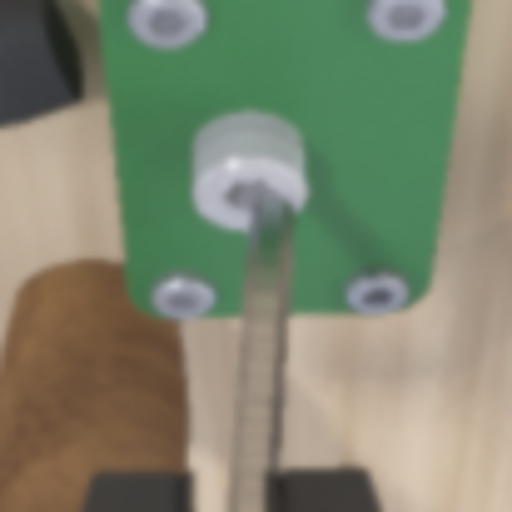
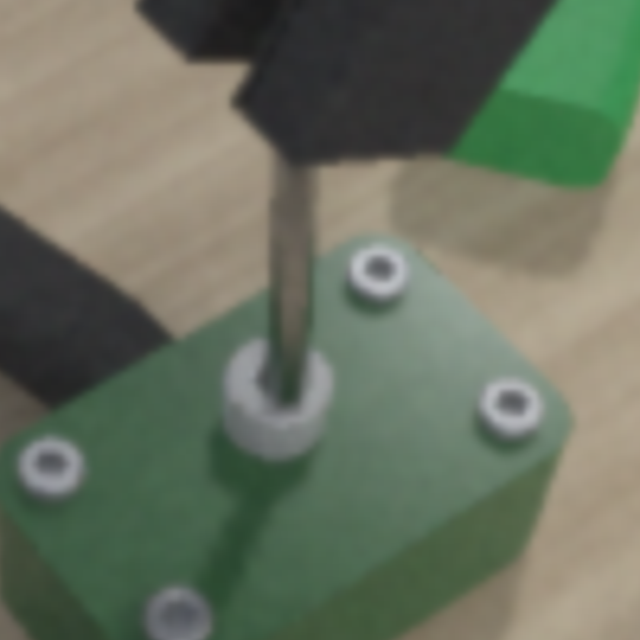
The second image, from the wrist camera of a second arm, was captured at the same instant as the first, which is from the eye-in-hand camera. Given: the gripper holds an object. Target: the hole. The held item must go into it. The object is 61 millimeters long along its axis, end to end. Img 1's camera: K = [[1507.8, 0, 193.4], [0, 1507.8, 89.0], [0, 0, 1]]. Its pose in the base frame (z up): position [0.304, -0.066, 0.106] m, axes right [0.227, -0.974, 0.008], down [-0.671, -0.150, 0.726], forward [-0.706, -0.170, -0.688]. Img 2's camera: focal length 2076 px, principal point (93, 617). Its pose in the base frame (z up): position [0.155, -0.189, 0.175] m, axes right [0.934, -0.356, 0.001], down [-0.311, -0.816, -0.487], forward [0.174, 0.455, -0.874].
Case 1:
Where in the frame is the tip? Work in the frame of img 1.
(273, 205)
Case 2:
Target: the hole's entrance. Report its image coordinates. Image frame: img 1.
(249, 198)
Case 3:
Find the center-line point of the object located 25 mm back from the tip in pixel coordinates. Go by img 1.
(255, 468)
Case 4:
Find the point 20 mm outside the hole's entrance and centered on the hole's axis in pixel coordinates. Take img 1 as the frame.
(258, 402)
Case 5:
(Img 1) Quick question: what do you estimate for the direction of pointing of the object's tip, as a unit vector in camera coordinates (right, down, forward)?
[0.09, -0.72, 0.69]
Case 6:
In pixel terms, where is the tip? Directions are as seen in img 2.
(287, 394)
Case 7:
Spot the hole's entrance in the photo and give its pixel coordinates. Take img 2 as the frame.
(279, 377)
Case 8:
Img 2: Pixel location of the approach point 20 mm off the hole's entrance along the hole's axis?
(298, 230)
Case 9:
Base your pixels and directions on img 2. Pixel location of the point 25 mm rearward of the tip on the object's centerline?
(294, 187)
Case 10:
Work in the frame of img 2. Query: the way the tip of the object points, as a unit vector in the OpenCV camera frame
[0.05, 0.56, 0.83]
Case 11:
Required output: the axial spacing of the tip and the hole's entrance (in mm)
0.3 mm
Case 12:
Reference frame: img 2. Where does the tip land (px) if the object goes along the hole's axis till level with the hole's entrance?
(287, 396)
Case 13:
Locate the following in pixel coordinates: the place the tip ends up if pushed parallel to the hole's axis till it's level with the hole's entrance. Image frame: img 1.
(273, 202)
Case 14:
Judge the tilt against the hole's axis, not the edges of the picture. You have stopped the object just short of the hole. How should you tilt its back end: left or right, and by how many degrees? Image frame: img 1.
Right, 6°
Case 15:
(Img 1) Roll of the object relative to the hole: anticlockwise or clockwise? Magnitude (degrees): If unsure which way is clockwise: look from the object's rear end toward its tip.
Unclear from this view: probably between 8 degrees clockwise and 30 degrees anticlockwise. I'd look again from closer, or from another side.
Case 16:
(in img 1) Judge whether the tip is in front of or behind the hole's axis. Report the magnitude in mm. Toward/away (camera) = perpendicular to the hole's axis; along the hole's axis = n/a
Behind, 0.7 mm
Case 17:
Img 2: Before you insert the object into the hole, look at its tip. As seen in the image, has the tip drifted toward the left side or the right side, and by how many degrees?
The right side, 4 degrees
